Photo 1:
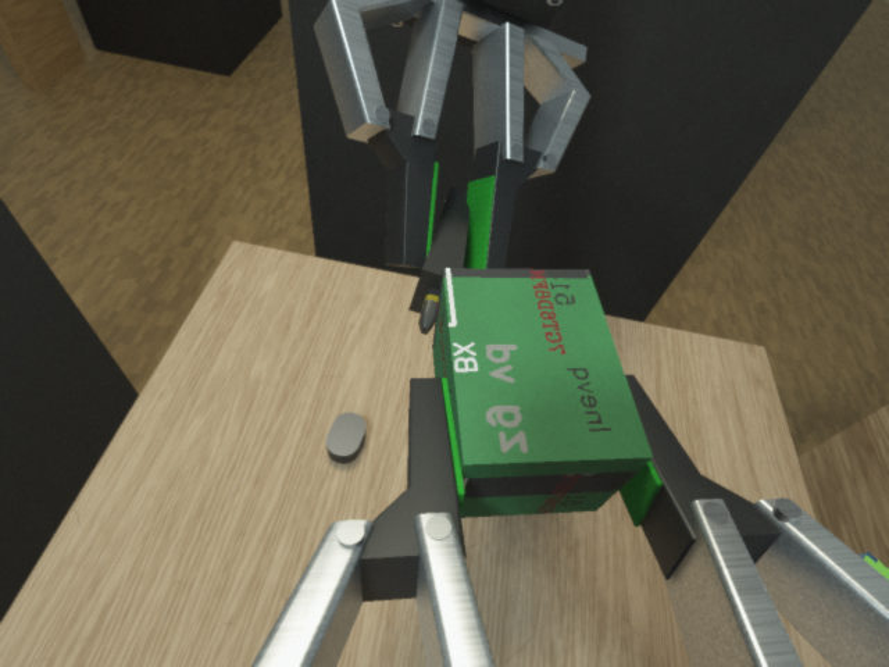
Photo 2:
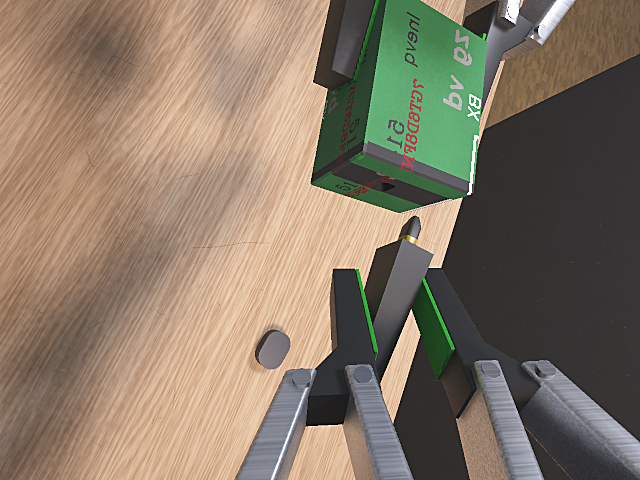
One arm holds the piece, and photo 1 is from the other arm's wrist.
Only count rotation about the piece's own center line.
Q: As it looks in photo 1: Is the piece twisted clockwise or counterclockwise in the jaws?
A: Counterclockwise
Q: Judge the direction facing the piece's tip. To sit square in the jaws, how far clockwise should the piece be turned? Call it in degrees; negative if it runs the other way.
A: 12
